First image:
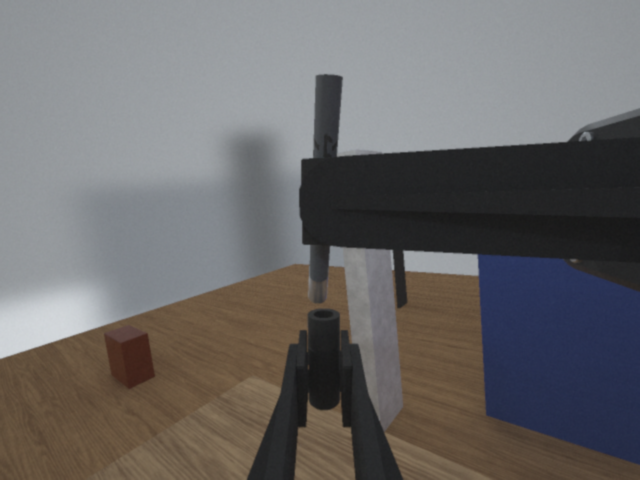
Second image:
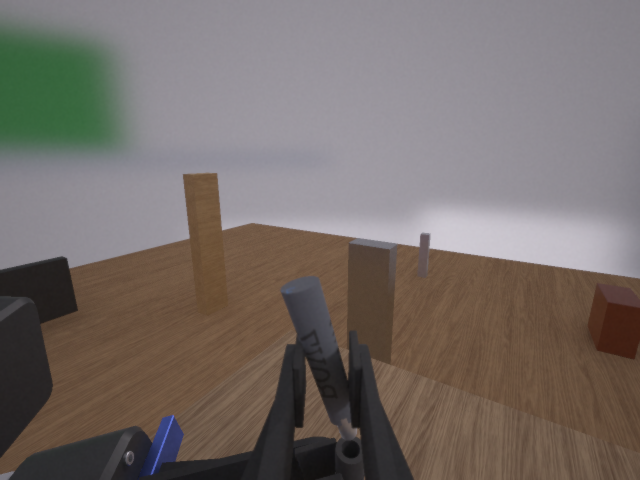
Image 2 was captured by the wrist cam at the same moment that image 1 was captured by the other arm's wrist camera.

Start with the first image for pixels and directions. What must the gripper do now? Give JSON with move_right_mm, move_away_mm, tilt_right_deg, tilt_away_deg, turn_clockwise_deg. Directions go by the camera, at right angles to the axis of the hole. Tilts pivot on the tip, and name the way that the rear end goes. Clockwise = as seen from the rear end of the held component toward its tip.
{"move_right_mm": 2.0, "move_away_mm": 0.2, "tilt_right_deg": -3, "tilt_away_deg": 14, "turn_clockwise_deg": 0}
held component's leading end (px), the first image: (317, 299)
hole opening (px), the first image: (323, 314)
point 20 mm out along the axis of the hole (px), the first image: (323, 253)
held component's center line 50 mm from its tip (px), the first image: (326, 135)
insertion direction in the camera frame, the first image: [0.01, 0.99, 0.12]
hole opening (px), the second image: (350, 448)
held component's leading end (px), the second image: (349, 433)
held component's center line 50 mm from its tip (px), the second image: (312, 324)
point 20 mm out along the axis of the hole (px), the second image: (351, 405)
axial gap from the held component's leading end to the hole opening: 0.0051 m
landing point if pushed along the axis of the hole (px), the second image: (348, 443)
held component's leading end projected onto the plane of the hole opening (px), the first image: (317, 314)
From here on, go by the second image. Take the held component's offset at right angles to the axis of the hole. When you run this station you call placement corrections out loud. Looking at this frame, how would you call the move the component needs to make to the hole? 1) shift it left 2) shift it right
2
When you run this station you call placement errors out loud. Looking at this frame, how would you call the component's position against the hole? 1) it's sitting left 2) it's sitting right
1
